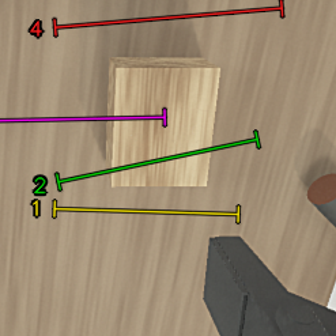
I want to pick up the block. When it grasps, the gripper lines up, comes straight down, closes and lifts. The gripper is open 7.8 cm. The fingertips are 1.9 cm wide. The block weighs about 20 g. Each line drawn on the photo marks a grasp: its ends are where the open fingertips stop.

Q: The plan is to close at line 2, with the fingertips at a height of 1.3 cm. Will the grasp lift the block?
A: Yes
